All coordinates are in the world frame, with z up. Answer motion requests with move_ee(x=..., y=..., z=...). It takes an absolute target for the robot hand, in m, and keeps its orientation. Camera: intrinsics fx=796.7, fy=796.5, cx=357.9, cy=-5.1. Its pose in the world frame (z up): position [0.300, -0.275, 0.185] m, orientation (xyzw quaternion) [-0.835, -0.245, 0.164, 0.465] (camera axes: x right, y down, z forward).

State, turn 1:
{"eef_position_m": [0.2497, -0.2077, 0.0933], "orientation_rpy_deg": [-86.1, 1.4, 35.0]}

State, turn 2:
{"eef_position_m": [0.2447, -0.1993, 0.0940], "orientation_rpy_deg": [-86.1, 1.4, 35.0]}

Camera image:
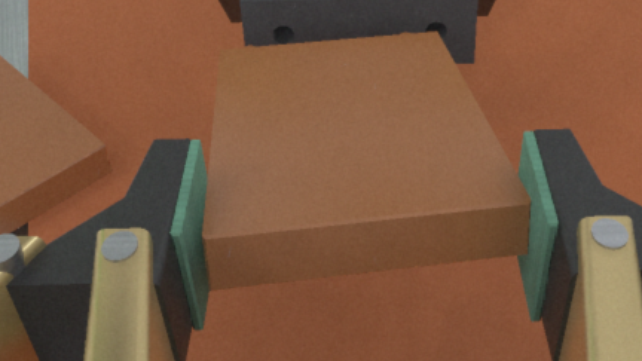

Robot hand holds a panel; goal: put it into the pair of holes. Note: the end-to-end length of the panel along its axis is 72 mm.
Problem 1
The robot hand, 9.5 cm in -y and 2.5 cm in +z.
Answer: move_ee(x=0.2447, y=-0.2943, z=0.1190)
